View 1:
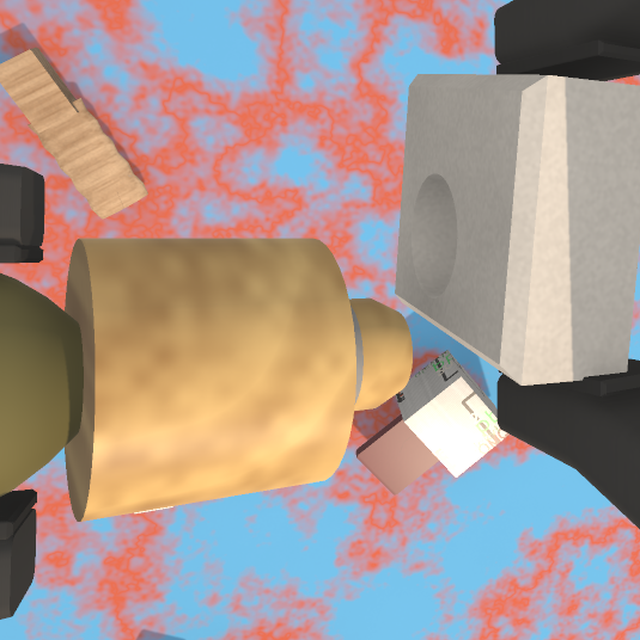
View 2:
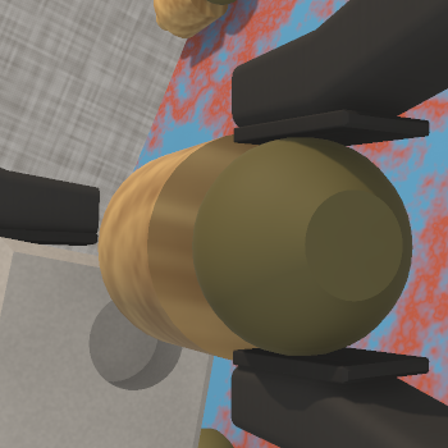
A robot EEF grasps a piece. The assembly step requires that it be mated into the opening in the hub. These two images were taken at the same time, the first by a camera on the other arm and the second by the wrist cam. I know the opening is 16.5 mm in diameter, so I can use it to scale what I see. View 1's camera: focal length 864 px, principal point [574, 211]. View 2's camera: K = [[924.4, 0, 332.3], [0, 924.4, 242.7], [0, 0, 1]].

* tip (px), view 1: [395, 350]
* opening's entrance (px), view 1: [433, 235]
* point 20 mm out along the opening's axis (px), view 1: [276, 234]
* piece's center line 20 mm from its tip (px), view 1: [241, 363]
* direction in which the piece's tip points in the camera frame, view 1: [0.81, 0.02, 0.58]
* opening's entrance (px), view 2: [137, 340]
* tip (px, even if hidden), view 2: [173, 249]
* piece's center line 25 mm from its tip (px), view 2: [226, 248]
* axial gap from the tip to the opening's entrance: 3.4 mm
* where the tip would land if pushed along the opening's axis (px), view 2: [165, 249]
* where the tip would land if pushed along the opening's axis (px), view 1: [419, 349]

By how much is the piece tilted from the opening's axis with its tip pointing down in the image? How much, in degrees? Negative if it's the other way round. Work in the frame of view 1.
-0.8

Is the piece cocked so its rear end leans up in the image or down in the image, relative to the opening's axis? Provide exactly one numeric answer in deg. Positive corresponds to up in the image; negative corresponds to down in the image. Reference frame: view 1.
-0.8

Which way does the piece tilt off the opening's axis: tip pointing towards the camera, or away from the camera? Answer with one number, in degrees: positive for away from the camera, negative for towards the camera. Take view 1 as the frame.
5.1

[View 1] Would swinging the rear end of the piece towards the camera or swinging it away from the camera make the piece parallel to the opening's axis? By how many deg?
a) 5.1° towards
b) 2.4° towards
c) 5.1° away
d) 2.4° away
c

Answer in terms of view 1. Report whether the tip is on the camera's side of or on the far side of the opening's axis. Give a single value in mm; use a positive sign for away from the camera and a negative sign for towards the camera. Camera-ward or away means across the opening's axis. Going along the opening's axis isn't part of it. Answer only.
5.5

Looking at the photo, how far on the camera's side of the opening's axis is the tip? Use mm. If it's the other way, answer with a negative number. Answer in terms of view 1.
-5.5

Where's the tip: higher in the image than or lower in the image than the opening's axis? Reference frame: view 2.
higher

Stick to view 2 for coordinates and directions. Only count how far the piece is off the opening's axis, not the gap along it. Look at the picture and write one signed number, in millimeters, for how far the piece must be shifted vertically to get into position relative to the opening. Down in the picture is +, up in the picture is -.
+15.9 mm

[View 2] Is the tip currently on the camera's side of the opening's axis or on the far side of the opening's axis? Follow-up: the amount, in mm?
2.7 mm to the far side

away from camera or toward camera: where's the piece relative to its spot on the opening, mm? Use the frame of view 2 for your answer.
away from camera, 2.7 mm
